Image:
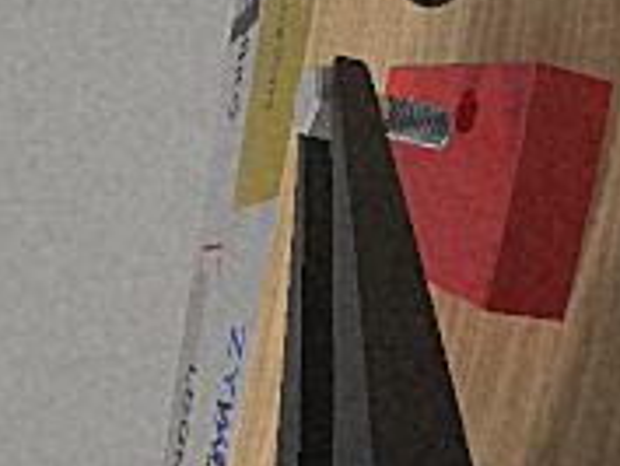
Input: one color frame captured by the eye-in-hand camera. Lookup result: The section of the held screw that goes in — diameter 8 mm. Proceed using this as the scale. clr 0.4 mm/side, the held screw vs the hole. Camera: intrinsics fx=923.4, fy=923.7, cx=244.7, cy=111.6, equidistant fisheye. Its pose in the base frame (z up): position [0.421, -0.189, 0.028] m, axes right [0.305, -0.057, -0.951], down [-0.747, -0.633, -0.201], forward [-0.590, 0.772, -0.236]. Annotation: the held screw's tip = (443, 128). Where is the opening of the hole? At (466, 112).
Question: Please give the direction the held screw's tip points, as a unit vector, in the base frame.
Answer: [0.00, 0.00, -1.00]

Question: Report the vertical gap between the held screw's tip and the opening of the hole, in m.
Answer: 0.003 m

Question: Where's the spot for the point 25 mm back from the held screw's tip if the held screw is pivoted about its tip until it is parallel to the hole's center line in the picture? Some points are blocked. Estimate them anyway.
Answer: (319, 101)

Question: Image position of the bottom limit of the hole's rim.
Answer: (461, 135)

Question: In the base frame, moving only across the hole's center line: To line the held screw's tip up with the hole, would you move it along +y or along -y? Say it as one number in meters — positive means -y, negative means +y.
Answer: -0.001

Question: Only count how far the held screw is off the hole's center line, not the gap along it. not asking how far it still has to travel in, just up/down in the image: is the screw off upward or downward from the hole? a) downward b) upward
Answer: a

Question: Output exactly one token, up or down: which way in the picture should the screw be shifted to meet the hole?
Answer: up

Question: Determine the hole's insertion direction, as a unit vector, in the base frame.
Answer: [0.00, 0.00, -1.00]

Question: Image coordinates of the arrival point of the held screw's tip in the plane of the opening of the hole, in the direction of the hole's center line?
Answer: (459, 132)

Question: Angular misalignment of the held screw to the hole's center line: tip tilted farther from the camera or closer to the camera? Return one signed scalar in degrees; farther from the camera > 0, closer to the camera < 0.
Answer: 0.0

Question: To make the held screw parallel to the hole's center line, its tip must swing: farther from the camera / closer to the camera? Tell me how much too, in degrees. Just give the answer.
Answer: 0.0°

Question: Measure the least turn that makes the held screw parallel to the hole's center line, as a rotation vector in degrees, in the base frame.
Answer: [0, 0, 0]

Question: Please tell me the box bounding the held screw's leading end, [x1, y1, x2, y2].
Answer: [433, 108, 453, 148]

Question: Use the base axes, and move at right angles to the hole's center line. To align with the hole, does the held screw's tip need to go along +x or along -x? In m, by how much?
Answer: +x, 0.004 m

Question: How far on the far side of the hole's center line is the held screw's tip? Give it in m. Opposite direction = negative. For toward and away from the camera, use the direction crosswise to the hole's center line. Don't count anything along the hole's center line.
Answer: 0.001

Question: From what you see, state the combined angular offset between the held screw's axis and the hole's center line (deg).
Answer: 0.0°

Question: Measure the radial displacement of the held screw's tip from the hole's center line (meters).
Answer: 0.004 m
